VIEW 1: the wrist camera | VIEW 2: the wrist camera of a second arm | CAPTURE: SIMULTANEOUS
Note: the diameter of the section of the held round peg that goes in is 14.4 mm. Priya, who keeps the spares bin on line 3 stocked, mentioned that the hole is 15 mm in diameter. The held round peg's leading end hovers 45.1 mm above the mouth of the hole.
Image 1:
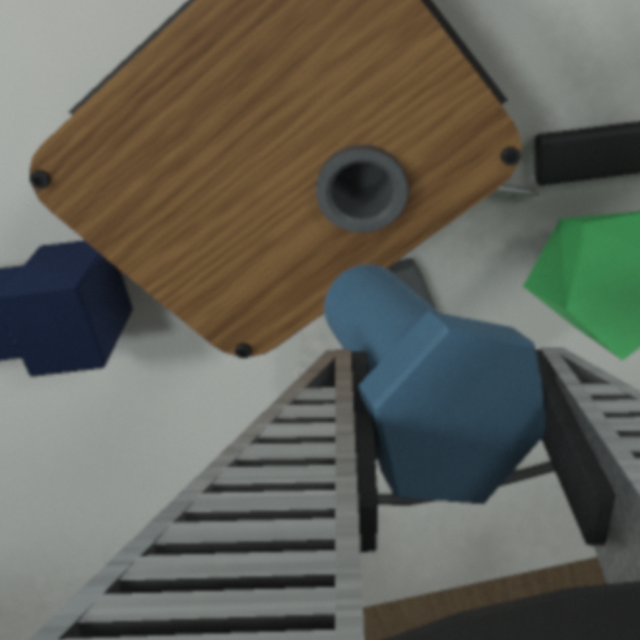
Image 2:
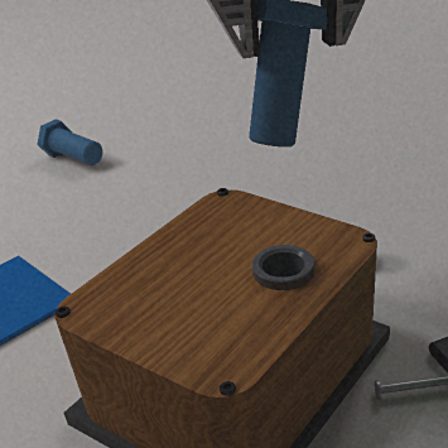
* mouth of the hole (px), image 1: (362, 193)
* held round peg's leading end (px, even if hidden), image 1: (363, 303)
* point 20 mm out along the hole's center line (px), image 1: (365, 235)
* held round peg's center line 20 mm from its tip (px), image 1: (404, 349)
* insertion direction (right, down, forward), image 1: [-0.05, -0.42, 0.91]
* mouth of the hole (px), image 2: (283, 262)
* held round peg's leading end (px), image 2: (271, 143)
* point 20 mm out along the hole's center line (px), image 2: (280, 213)
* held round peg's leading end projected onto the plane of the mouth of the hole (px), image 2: (278, 261)
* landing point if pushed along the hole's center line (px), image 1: (356, 190)
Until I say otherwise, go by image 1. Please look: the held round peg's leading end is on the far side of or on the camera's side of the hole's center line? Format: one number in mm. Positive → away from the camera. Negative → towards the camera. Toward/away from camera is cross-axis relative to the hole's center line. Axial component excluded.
-1
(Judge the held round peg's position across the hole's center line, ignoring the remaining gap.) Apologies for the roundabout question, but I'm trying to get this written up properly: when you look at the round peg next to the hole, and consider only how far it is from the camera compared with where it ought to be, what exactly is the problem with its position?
It's too close to the camera
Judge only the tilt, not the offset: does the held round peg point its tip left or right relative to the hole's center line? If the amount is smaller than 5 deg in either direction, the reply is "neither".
left
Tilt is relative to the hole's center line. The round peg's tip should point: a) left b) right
b
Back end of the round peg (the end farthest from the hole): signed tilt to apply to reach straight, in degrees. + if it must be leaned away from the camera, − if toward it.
14.7°
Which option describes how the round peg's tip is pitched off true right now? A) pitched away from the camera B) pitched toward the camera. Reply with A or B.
A
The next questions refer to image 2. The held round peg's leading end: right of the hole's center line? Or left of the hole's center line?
left
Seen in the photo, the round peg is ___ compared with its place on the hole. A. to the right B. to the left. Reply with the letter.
B
